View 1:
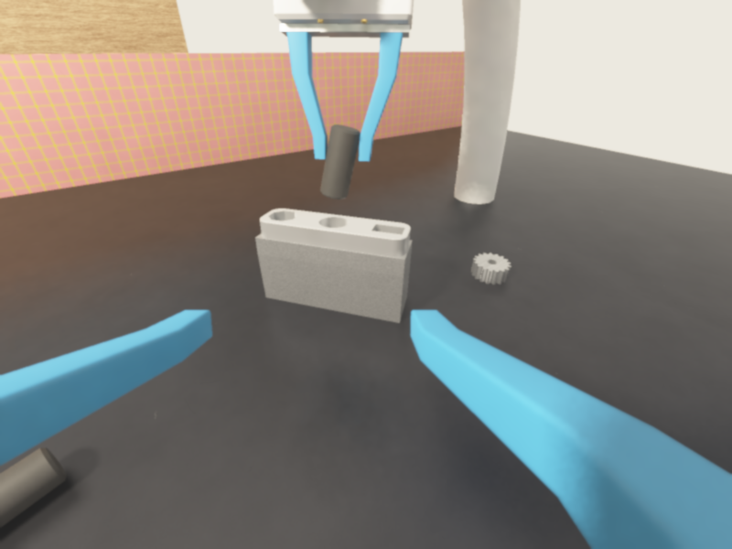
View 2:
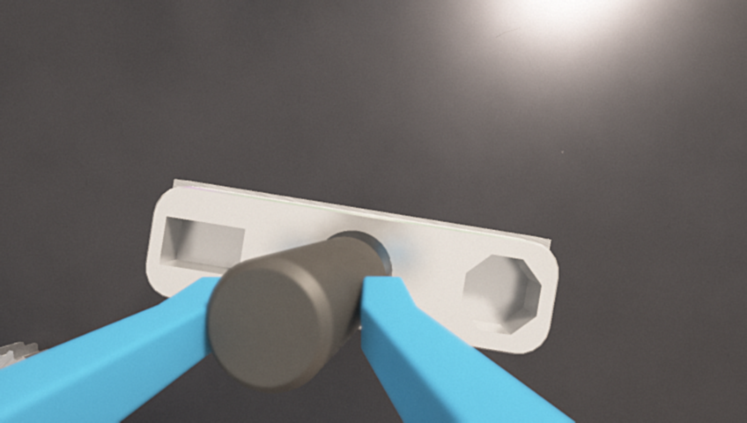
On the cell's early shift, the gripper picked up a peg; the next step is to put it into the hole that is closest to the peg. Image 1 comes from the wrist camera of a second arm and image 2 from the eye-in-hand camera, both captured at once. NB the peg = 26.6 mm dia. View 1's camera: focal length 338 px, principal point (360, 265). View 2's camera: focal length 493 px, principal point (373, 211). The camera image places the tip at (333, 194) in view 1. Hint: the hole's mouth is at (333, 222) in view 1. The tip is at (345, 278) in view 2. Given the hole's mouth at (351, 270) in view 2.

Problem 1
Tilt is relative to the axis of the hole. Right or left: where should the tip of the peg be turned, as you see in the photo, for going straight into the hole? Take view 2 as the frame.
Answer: left

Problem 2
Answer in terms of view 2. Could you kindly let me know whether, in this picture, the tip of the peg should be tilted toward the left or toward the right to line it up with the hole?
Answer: The tip should be tilted toward the left.

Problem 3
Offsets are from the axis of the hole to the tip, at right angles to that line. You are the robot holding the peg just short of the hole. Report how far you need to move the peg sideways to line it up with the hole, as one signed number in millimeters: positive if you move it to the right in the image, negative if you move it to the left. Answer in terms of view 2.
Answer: +0.6 mm

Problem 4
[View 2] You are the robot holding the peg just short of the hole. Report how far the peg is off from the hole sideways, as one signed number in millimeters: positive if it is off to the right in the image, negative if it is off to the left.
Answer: -0.6 mm

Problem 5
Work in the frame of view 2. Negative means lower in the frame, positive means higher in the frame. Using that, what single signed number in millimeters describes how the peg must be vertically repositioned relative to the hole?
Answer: -1.4 mm

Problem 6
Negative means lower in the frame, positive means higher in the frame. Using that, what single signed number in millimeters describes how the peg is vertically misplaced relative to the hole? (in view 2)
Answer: +1.4 mm

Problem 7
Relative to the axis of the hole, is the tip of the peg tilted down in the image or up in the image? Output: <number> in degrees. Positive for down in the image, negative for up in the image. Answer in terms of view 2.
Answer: 0
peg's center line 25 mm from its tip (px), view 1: (338, 169)
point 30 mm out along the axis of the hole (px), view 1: (333, 193)
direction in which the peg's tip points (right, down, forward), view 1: [-0.22, 0.85, 0.49]
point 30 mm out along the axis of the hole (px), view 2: (347, 283)
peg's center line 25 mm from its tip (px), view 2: (321, 293)
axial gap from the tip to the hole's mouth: 28.7 mm
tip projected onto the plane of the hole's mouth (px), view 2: (350, 267)
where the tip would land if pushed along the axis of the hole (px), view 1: (334, 222)

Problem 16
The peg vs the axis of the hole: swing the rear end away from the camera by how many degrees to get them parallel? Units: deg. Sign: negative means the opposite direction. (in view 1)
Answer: 2

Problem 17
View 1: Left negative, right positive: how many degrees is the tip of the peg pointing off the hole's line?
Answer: -11°

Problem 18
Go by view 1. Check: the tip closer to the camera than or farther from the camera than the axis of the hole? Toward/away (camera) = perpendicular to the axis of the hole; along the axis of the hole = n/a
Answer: closer
